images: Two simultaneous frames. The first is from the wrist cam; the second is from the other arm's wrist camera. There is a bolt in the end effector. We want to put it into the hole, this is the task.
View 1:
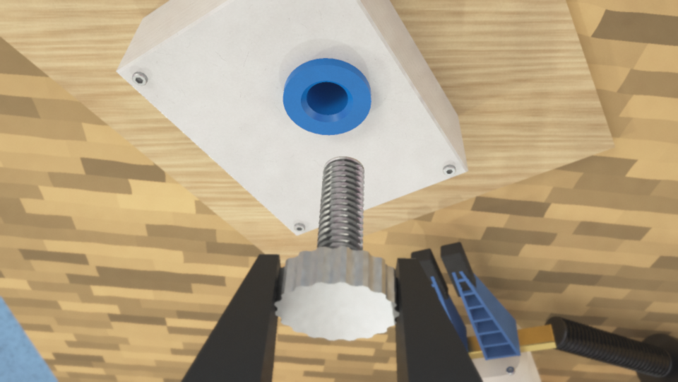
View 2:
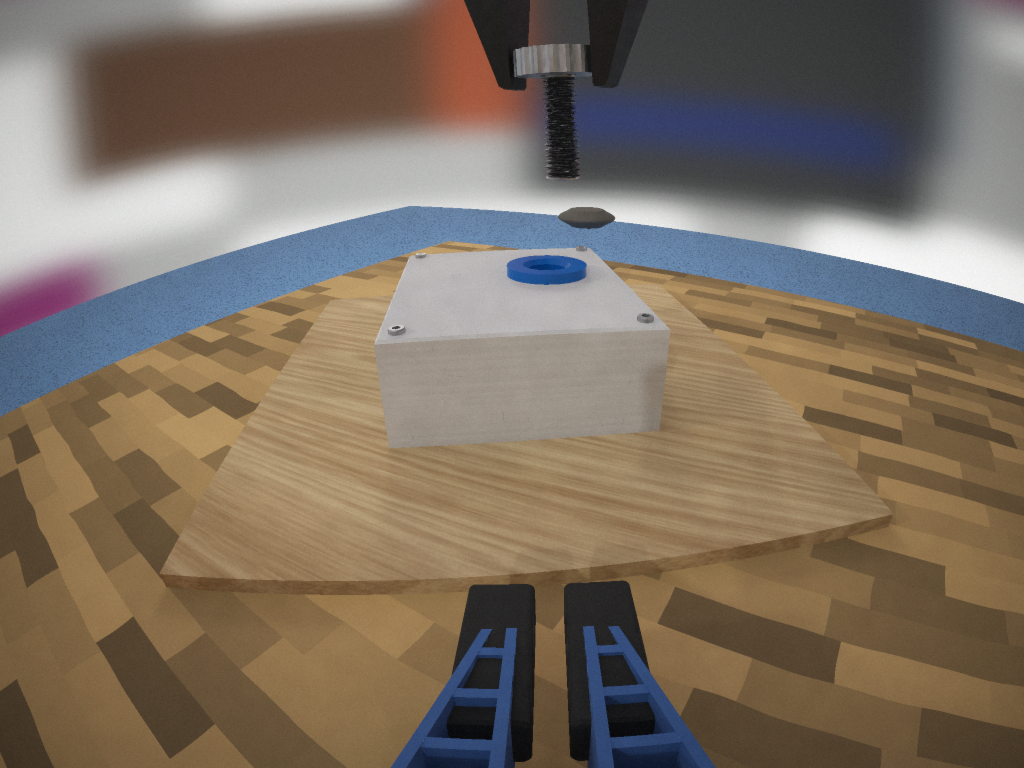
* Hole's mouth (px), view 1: (327, 102)
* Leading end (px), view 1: (343, 169)
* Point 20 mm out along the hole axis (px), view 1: (324, 144)
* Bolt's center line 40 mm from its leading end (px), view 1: (337, 295)
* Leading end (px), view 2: (563, 178)
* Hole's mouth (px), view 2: (546, 264)
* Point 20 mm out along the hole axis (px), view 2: (546, 208)
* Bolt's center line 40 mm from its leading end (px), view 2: (557, 62)
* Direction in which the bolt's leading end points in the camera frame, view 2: [0.06, 0.88, 0.47]
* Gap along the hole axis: 30.9 mm
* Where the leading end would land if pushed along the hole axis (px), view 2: (563, 265)
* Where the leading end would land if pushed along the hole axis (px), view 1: (345, 100)
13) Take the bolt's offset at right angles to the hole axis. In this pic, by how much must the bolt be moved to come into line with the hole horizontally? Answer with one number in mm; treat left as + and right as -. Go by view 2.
+5.9 mm
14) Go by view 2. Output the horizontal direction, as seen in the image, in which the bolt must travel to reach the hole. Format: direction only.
left
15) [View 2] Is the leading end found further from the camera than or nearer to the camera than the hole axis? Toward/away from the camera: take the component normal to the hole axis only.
Nearer
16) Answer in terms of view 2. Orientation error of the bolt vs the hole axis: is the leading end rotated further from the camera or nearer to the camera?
Further
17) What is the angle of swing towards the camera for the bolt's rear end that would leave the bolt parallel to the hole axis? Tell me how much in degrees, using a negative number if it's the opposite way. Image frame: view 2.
-2
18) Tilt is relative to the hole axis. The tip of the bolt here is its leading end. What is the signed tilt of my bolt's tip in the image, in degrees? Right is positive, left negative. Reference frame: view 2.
2°
